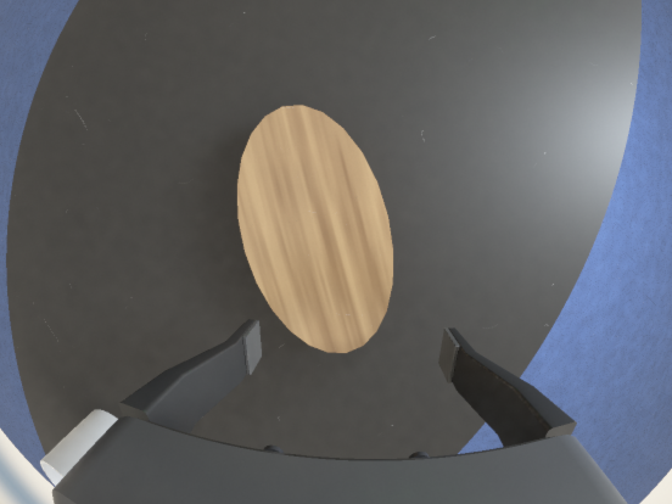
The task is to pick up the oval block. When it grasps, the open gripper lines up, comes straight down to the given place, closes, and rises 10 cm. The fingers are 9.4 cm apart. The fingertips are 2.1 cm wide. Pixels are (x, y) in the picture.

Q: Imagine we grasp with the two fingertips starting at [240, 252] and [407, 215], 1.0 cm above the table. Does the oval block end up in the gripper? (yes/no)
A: yes
